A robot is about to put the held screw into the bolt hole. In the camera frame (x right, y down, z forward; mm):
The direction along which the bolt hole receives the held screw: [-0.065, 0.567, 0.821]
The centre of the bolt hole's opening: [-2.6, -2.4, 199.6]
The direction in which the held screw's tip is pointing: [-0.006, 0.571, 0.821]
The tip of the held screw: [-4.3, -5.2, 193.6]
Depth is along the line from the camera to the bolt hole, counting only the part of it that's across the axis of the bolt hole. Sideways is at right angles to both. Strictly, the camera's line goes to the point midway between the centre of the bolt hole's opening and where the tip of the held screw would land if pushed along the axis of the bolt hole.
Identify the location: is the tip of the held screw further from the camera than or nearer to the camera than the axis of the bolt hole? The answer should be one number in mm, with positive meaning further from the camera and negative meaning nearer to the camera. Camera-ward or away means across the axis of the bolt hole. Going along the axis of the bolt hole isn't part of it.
-1.2
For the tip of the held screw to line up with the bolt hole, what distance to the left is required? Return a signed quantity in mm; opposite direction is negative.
-2.0
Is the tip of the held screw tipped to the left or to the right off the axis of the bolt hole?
right
